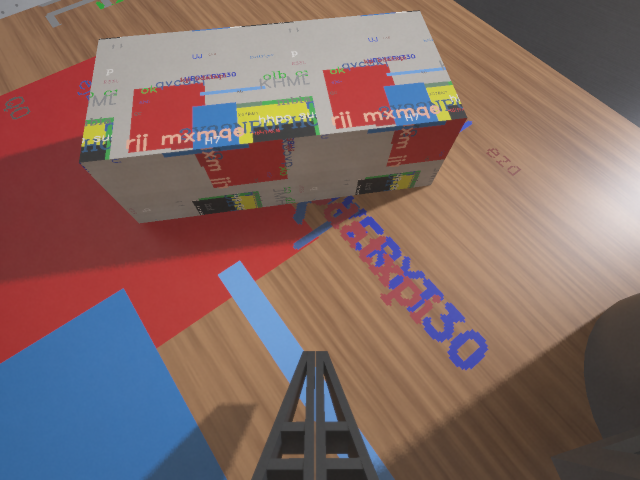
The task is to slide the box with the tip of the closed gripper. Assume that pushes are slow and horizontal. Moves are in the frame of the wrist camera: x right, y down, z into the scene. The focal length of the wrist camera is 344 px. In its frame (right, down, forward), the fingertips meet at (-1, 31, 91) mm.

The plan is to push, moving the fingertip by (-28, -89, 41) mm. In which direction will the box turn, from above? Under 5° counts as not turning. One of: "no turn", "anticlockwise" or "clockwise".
clockwise
